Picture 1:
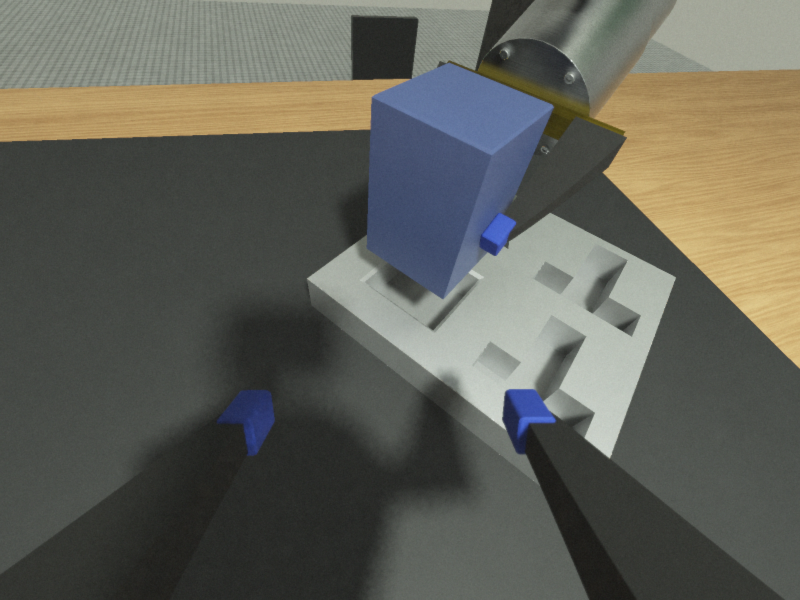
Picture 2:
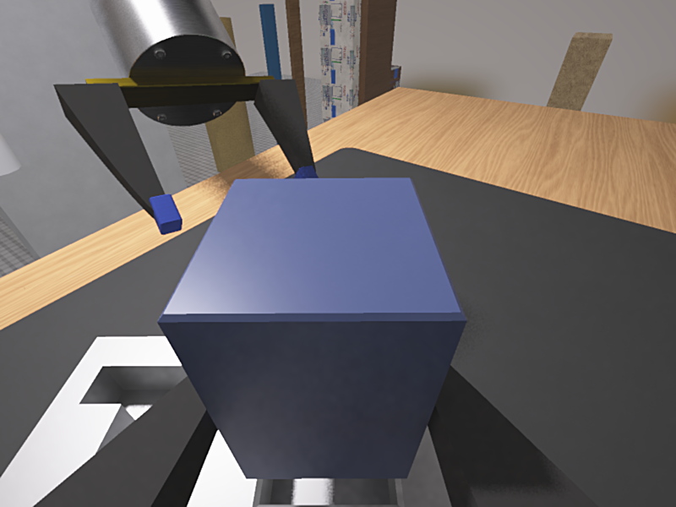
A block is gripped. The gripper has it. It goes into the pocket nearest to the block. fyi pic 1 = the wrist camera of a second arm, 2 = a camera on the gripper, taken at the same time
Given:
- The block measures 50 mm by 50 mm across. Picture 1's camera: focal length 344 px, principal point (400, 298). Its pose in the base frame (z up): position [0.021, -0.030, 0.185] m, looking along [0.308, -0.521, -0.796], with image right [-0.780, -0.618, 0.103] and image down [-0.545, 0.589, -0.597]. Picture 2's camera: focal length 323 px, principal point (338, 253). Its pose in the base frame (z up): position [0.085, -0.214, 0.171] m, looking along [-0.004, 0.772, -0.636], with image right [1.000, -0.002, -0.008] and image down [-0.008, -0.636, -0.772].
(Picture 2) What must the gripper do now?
It's lined up and straight, so guide it straight in.
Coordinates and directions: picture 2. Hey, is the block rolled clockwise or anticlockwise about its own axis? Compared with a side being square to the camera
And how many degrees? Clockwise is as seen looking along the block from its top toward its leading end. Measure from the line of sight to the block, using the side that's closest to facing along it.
4.5 degrees clockwise
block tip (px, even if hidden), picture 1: (430, 249)
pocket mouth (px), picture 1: (423, 278)
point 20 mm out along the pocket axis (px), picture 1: (429, 255)
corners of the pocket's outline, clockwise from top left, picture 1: (364, 279), (415, 237), (479, 277), (433, 328)
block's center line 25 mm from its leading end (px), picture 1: (439, 213)
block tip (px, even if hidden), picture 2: (328, 400)
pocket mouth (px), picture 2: (329, 429)
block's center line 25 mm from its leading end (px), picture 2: (326, 363)
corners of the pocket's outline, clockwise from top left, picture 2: (278, 373), (383, 373), (398, 503), (258, 503)
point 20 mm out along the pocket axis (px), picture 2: (328, 406)
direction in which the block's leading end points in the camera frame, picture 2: [0.01, 0.77, 0.63]
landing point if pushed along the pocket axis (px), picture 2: (329, 429)
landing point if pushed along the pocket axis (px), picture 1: (423, 278)
